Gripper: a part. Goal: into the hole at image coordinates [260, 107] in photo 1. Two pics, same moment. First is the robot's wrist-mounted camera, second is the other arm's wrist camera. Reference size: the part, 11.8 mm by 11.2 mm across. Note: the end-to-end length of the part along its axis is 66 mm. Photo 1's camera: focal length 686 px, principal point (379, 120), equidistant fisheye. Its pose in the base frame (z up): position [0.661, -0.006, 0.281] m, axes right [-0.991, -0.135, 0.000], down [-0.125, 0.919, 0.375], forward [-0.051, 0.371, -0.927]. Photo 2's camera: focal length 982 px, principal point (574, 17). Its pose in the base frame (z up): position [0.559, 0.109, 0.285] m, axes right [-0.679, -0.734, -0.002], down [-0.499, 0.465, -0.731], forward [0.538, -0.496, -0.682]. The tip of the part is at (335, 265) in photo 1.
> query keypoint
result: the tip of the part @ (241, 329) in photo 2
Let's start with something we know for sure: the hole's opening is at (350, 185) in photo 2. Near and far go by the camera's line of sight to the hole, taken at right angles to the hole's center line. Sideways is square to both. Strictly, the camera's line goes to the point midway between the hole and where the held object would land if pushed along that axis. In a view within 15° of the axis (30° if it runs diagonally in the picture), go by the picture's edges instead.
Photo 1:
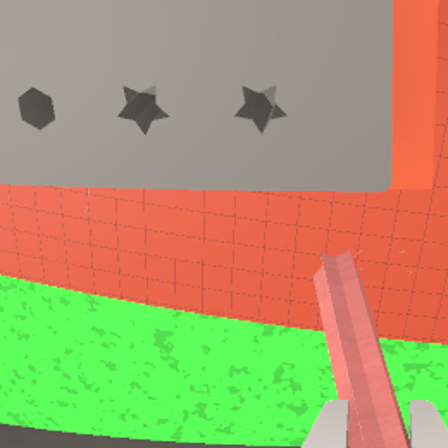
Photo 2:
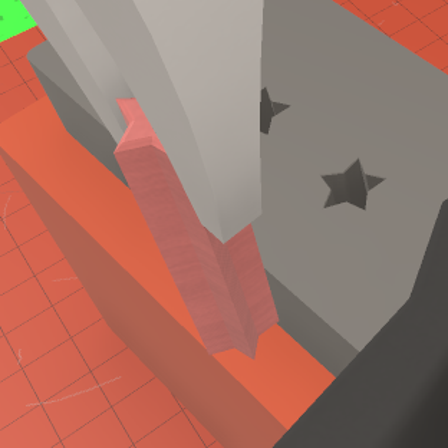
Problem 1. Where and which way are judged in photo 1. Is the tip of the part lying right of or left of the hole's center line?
right
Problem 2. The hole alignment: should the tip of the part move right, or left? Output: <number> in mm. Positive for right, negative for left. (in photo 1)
-27
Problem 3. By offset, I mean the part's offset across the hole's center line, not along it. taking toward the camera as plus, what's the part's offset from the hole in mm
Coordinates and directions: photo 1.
-31 mm
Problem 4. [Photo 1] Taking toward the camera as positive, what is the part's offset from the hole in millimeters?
-31 mm
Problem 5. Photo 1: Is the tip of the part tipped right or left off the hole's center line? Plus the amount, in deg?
left, 11.4 deg
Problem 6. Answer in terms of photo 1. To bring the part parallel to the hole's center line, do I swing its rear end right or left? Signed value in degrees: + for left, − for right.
11.4
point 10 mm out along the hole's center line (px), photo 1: (253, 122)
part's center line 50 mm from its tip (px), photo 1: (372, 410)
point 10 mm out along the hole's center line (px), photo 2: (343, 154)
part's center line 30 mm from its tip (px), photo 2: (211, 252)
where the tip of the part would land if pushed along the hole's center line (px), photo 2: (260, 372)
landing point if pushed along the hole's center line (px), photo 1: (338, 235)
